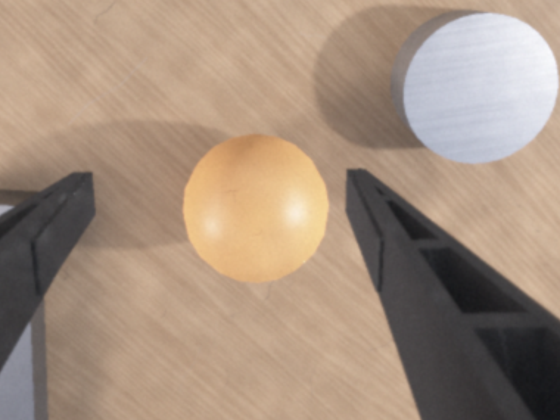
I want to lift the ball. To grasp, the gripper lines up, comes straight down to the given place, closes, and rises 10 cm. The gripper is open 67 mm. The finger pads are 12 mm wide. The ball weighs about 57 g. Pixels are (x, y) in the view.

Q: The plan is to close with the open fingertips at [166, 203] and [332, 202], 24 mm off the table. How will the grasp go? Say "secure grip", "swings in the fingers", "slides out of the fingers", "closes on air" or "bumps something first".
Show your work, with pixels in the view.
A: Way in: clear.
The fingers overlap it by 32 mm from their tips.
Width at the pads: 56 mm
Once gripped, the pads press on it head-on.
Weight: about 57 g
Center of mass: [255, 205], 1 mm horizontally from the middle of where it's gripped
The pads can hold that.
Answer: secure grip
